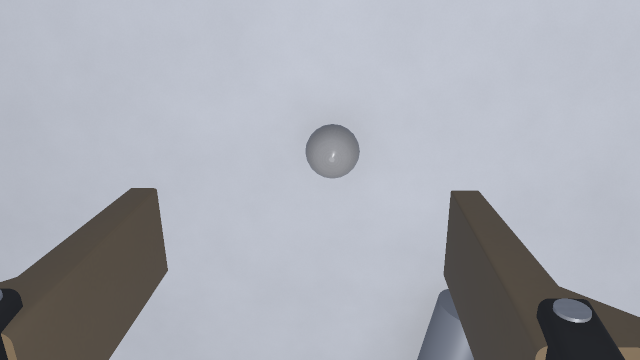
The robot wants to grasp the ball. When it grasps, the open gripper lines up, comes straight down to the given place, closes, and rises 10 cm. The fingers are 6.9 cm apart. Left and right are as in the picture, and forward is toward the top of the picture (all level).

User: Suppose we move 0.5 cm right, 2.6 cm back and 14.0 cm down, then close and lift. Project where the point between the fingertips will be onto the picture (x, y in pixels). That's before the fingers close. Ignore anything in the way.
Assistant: [334, 159]

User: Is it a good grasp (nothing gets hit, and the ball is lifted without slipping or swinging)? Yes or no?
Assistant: No

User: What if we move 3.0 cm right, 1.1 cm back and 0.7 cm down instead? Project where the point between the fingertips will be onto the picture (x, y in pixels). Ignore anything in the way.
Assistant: [421, 261]
